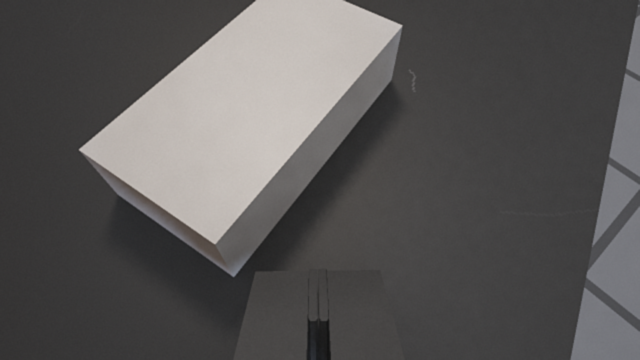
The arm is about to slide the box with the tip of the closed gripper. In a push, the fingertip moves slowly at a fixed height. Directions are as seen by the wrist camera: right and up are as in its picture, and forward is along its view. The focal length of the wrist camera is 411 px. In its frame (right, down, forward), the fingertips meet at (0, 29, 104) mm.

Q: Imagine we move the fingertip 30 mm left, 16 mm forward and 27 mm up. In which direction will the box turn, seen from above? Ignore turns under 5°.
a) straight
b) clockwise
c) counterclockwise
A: b

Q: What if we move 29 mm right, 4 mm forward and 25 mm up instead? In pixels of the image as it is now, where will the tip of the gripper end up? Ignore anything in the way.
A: (426, 197)

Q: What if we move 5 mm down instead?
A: (318, 317)

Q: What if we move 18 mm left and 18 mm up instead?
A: (245, 225)

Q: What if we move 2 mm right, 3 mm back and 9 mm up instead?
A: (324, 263)
